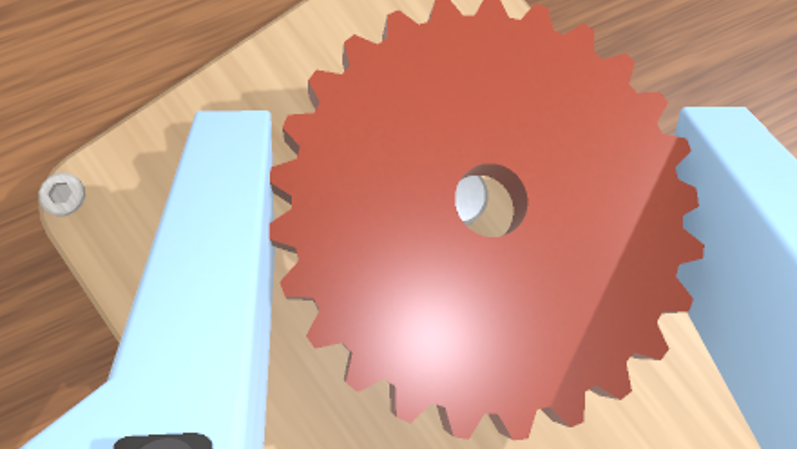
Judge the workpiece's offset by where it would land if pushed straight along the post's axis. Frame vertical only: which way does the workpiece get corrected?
Toward the top
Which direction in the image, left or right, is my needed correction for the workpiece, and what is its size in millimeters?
Left, 2.6 mm
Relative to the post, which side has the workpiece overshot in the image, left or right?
Right
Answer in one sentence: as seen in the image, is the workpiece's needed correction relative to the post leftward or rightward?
Its needed correction is leftward.
